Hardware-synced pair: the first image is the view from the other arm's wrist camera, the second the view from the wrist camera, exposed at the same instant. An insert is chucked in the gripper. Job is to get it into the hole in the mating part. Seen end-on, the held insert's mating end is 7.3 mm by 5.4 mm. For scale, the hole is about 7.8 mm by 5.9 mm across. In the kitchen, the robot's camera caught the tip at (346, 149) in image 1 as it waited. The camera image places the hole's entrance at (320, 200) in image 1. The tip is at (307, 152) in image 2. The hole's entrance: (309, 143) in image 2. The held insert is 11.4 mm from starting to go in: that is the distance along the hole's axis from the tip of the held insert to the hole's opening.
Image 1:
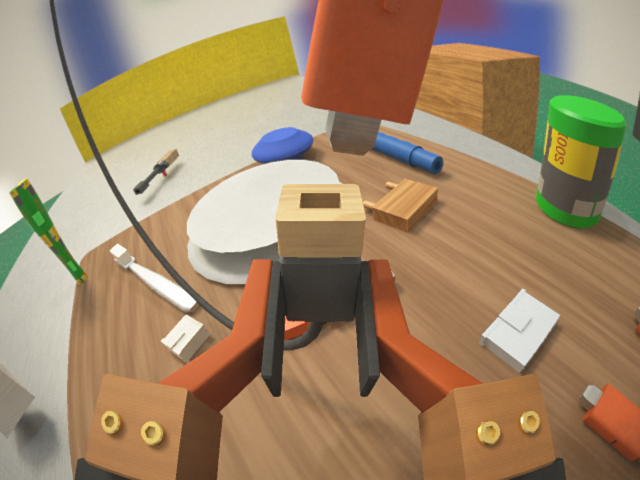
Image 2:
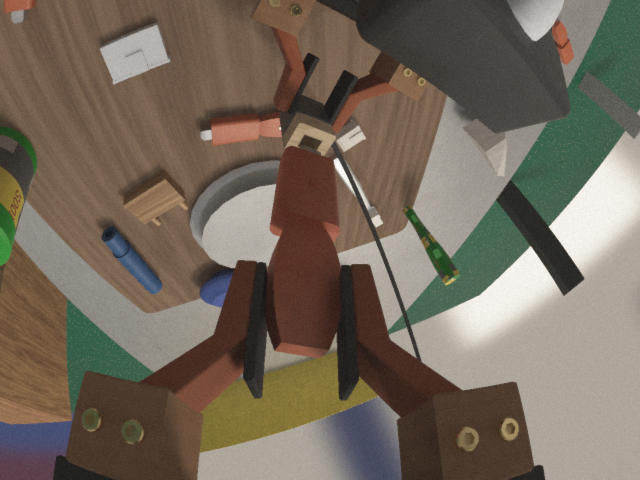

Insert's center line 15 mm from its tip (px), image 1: (366, 61)
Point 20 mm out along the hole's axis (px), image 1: (320, 95)
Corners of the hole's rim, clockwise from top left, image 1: (300, 193), (340, 193), (341, 208), (299, 208)
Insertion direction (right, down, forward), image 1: [0.00, 0.80, 0.60]
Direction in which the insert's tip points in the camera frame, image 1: [-0.18, 0.79, 0.59]
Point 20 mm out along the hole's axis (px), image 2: (318, 177)
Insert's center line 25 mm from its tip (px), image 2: (305, 198)
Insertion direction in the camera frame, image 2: [-0.17, -0.78, 0.60]
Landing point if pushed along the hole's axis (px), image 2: (303, 134)
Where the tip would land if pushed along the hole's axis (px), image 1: (343, 208)

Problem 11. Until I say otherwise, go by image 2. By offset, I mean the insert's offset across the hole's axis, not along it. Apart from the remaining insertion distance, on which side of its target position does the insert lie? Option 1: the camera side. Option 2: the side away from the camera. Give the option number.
1

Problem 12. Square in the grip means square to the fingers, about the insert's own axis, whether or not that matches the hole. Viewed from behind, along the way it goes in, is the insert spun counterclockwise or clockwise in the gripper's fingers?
clockwise

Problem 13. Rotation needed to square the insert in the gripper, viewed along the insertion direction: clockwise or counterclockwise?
Counterclockwise

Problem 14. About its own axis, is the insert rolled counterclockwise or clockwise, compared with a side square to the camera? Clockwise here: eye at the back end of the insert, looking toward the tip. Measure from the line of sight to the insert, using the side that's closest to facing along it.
Clockwise

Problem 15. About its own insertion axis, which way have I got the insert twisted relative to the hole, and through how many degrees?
Counterclockwise, through 7 degrees.

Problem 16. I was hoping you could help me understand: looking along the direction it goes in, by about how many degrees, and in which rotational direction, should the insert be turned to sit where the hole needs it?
7° clockwise

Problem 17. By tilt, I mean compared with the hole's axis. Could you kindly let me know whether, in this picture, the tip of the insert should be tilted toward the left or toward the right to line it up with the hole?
The tip should be tilted toward the left.

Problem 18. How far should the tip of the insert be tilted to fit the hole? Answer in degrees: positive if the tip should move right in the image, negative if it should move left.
-8°

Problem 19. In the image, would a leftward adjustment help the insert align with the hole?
No

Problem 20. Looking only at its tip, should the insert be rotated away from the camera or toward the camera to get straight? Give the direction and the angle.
Toward the camera, 6°

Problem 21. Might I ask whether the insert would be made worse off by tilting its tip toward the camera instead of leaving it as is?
No

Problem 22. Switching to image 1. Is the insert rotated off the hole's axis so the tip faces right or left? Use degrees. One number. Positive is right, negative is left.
-10

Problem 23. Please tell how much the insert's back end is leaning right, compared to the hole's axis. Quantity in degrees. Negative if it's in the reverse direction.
10
